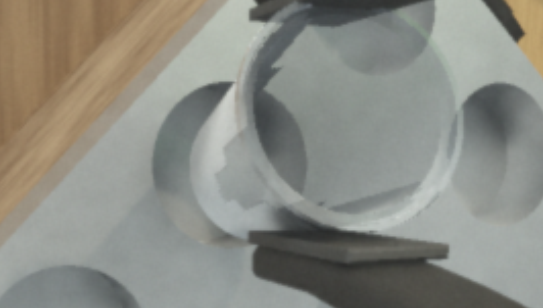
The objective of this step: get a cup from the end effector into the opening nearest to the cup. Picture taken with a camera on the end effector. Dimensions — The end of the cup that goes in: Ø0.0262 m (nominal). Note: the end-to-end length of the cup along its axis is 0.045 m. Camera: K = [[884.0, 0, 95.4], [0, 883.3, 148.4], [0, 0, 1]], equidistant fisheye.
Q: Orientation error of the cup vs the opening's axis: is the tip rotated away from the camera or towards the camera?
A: Away
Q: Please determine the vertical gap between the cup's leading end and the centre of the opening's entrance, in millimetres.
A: 13.1 mm
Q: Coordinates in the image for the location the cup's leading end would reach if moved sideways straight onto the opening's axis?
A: (259, 164)
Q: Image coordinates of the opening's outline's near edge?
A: (152, 163)
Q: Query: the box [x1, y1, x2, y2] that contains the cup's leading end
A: [189, 99, 327, 241]
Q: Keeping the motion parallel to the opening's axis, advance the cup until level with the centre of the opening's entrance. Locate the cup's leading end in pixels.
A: (232, 169)
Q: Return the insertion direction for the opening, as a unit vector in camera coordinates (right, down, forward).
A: [-0.23, 0.02, 0.97]
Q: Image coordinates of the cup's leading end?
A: (260, 169)
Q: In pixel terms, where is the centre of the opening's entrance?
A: (232, 164)
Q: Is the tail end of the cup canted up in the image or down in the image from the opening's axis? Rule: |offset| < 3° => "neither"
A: Up
